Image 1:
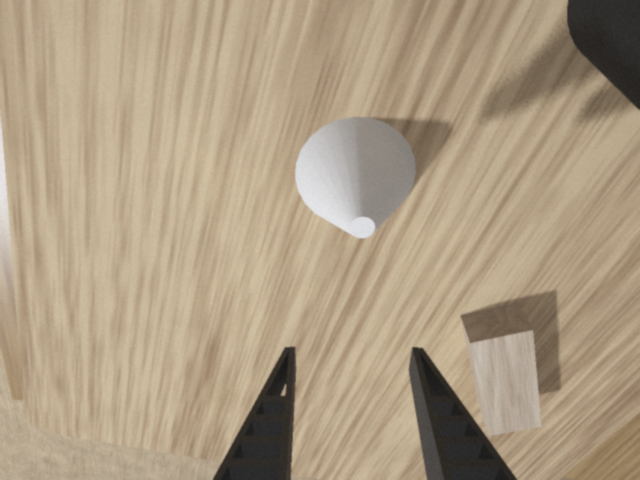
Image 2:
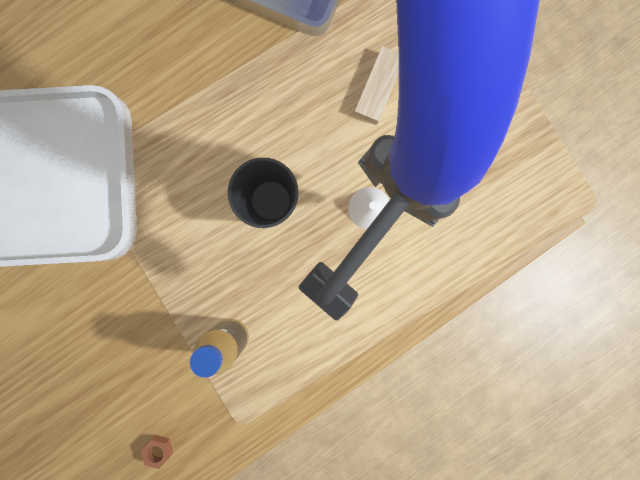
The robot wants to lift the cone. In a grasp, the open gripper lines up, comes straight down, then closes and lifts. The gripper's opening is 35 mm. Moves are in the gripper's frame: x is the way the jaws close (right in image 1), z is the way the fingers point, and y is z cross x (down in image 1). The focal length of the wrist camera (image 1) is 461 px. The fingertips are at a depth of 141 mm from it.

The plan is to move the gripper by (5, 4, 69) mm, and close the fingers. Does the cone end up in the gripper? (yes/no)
no

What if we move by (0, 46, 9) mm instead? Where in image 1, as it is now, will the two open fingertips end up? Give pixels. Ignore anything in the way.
(300, 422) and (392, 422)
